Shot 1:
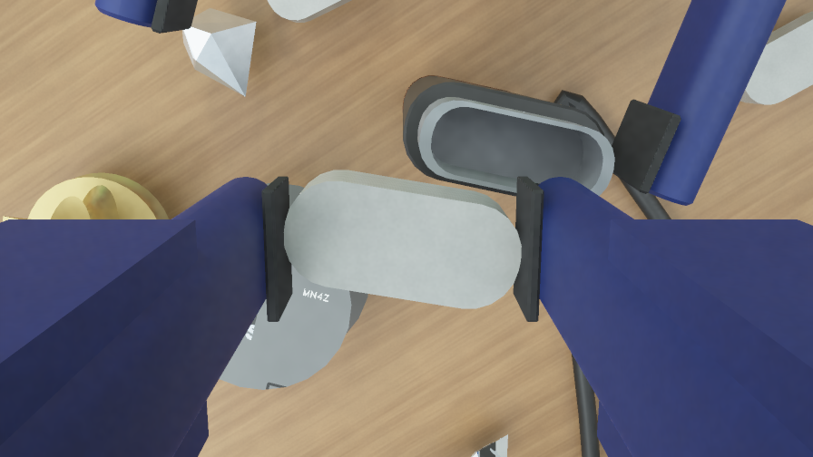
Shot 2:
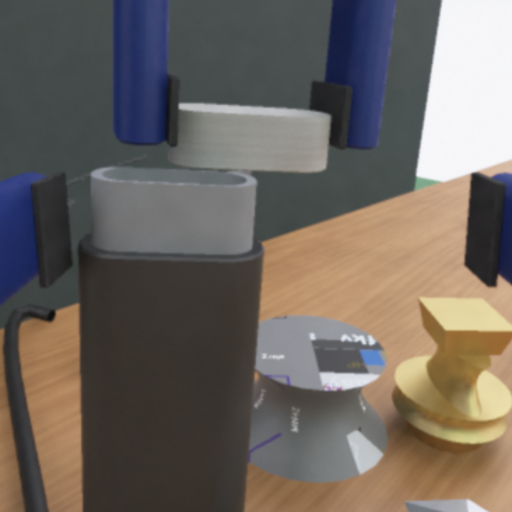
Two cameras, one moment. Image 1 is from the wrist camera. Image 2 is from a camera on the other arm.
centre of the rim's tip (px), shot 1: [517, 153]
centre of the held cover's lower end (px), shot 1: [402, 228]
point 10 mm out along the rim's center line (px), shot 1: [525, 159]
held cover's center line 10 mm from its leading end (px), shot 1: [402, 240]
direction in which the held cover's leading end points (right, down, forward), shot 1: [0.00, -0.22, 0.98]
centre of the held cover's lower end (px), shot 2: [247, 163]
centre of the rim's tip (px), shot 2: [175, 176]
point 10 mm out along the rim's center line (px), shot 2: [176, 133]
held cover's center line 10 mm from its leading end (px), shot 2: [250, 125]
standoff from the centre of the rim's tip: 0 mm
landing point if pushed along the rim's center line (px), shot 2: [247, 164]
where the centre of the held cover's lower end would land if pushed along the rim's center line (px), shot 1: [402, 228]

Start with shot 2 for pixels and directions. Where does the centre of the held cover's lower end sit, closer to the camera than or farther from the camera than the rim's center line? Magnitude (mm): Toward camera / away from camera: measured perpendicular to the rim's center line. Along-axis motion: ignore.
19 mm farther

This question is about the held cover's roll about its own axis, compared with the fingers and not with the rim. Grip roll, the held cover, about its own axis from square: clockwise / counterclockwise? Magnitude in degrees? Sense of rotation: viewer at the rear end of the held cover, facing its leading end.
9.5° clockwise

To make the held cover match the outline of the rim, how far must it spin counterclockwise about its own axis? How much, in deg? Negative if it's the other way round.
-2.5

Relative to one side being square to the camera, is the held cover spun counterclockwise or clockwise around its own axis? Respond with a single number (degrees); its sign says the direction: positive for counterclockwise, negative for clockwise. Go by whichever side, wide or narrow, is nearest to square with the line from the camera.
7.6
